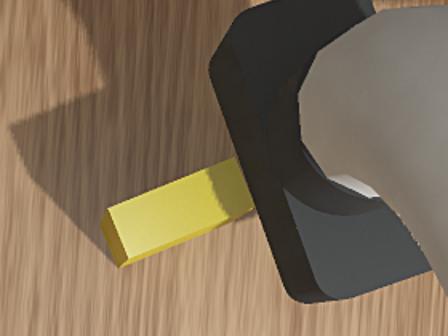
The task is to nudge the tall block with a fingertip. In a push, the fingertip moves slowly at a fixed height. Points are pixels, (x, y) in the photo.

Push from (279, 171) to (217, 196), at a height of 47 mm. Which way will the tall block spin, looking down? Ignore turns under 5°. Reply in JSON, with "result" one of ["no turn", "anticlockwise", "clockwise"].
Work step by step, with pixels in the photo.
In the photo, it goes mostly left.
The center of mass is at (172, 216).
The push's line passes through the center of mass.
Pushing left, through the center of mass, slides it with almost no turn.
Answer: {"result": "no turn"}
